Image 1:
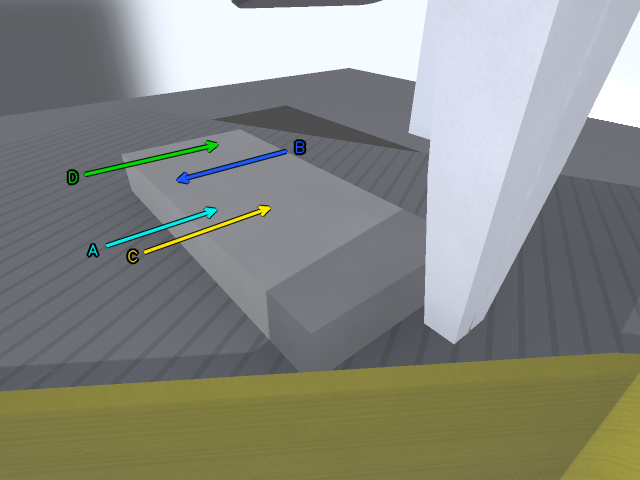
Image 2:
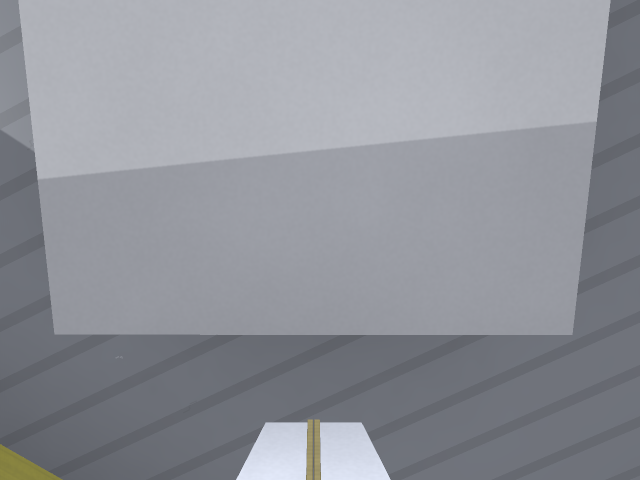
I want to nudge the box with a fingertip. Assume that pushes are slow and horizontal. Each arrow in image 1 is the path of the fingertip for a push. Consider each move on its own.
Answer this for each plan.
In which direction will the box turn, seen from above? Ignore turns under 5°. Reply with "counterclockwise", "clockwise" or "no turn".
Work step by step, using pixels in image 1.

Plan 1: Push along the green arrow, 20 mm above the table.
Center of mass: (262, 209)
Path: (85, 174) to (215, 144)
Looking along the push, its line passes 89 mm left of the center of mass.
Pushing on the left turns it clockwise.
Answer: clockwise

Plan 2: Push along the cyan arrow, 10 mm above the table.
Center of mass: (262, 209)
Path: (107, 245) to (214, 210)
Looking along the push, its line passes 20 mm left of the center of mass.
Pushing on the left turns it clockwise.
Answer: clockwise
